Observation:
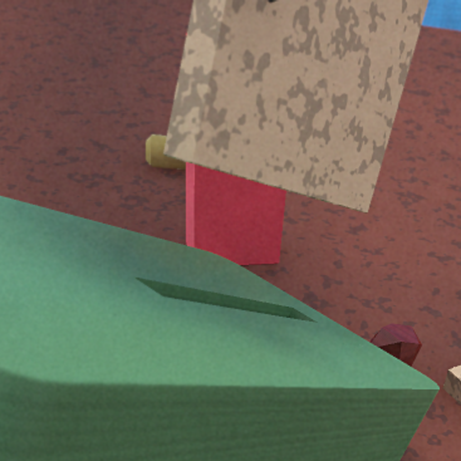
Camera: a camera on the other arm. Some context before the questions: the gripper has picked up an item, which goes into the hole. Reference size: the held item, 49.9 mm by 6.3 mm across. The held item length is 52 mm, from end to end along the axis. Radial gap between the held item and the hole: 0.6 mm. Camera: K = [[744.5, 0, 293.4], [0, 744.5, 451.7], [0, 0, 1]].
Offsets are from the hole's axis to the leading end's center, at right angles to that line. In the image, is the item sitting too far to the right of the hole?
No

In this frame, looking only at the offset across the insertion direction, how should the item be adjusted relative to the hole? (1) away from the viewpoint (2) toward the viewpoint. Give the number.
1

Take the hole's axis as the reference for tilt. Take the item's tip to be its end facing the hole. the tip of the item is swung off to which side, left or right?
right

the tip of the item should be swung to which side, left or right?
left

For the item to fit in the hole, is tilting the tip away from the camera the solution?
Yes
